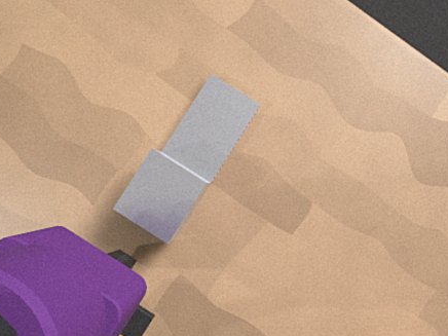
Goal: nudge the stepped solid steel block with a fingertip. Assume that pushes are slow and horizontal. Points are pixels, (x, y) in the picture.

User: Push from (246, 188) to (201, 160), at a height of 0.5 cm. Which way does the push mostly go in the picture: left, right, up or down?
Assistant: left

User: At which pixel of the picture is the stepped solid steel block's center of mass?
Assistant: (177, 178)

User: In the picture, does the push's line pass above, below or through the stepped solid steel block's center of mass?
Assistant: Above it

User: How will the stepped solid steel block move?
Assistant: It slides, and turns counterclockwise by about 20° (seen from above).
